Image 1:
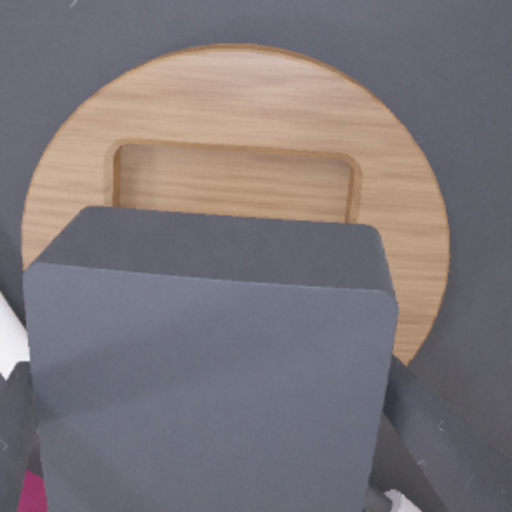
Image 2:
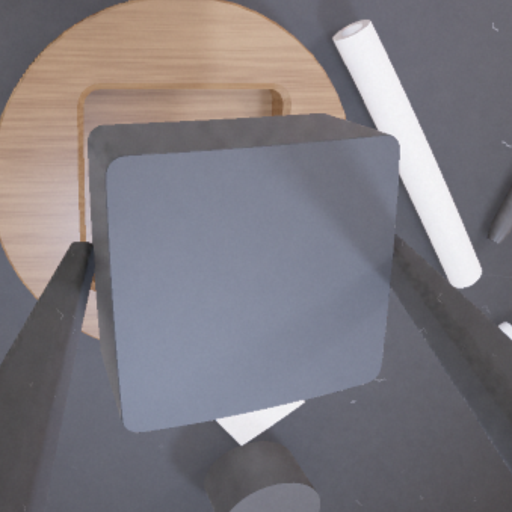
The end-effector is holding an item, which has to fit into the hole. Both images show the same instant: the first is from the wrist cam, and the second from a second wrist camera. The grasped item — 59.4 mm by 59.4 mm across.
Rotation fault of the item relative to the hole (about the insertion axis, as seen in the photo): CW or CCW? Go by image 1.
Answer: CCW

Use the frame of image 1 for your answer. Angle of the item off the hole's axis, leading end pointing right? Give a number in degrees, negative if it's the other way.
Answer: 2

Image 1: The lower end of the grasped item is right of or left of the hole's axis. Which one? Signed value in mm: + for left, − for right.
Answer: -2.1
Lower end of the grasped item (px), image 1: (221, 349)
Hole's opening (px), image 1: (226, 266)
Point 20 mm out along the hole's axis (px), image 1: (219, 300)
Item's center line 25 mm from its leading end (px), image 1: (203, 421)
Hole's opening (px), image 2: (187, 190)
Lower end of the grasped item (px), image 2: (218, 241)
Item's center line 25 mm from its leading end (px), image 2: (257, 284)
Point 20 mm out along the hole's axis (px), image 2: (203, 210)
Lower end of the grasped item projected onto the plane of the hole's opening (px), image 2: (180, 191)
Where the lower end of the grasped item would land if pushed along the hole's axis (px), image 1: (234, 266)

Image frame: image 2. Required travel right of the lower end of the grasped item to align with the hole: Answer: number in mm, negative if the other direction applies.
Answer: 2.2

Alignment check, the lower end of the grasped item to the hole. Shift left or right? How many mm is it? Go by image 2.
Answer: Right, 2.2 mm
